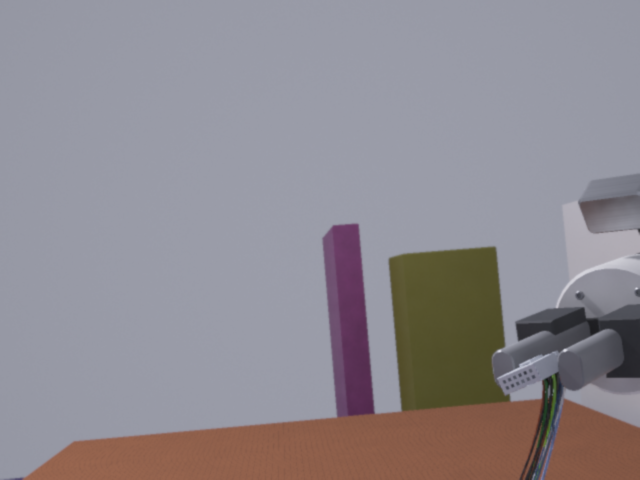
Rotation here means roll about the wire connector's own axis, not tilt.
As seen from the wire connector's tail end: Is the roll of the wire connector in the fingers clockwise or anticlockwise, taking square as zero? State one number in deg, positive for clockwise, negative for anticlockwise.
20.4
